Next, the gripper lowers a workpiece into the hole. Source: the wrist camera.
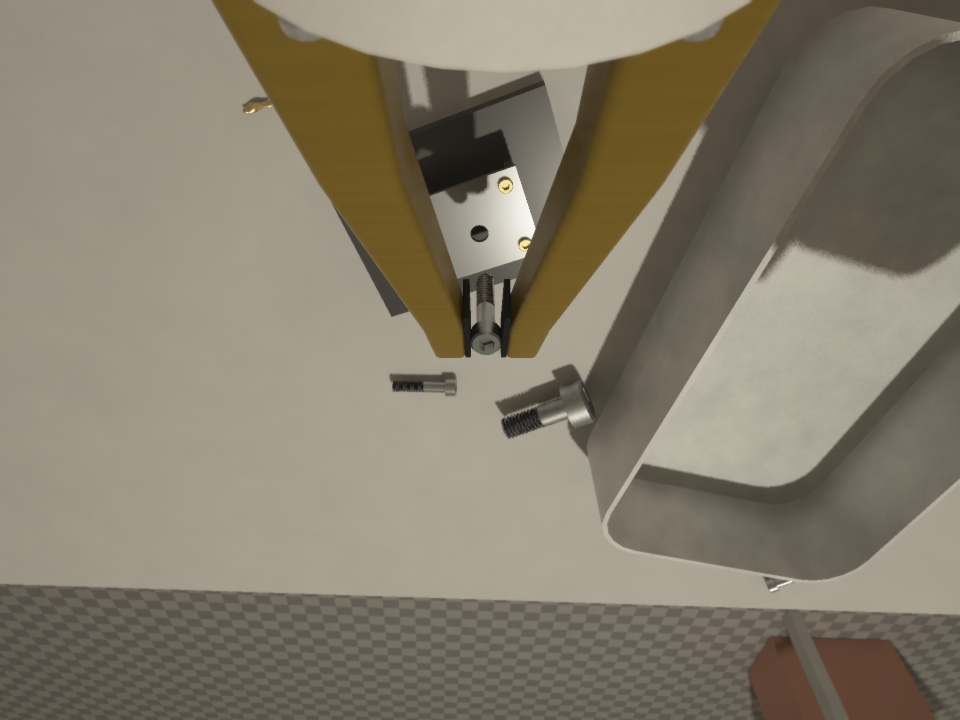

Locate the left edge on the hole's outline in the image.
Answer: [470, 233]

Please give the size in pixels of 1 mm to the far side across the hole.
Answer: 2.4

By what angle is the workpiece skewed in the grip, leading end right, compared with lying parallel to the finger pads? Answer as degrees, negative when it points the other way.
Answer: 0.0

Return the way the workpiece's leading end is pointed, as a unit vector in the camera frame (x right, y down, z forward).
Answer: [0.00, -0.68, 0.74]

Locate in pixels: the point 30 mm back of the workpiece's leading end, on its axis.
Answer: [486, 337]

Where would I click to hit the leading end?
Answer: [485, 280]

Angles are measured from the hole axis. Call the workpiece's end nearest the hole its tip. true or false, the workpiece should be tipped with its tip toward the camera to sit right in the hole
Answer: false

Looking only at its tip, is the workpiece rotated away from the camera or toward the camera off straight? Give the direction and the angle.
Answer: Toward the camera, 5.9°

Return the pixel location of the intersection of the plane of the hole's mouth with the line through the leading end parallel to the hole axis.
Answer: [485, 233]

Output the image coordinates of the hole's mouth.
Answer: [479, 233]
